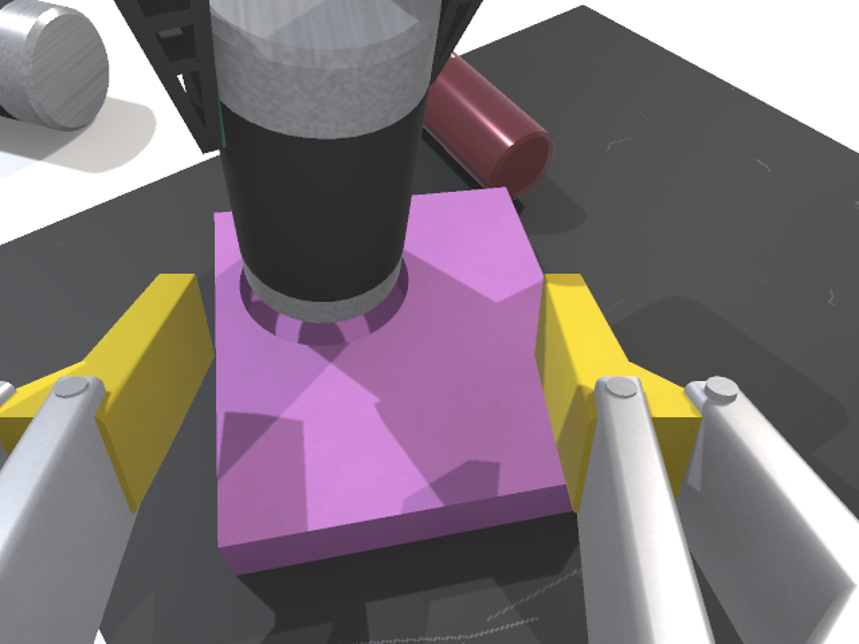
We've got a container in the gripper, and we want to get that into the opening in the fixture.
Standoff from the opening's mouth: 5 mm
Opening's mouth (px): (325, 277)
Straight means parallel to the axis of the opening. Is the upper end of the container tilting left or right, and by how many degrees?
Right, 2 degrees
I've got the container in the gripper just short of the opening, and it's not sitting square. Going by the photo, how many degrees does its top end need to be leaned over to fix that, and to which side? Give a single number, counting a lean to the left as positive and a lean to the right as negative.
2°
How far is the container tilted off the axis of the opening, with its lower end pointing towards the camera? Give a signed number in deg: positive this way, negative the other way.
-7
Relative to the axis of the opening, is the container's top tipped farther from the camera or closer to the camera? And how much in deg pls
Closer, 7 degrees
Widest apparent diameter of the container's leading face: 141 px
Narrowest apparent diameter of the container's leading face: 112 px
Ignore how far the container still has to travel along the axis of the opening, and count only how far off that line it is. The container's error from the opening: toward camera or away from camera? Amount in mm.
Away from camera, 2 mm.
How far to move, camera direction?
2 mm toward the camera.
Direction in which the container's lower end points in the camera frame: [-0.13, 0.51, 0.85]
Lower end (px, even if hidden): (323, 260)
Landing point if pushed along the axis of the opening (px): (324, 272)
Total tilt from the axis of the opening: 7 degrees
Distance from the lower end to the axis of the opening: 2 mm
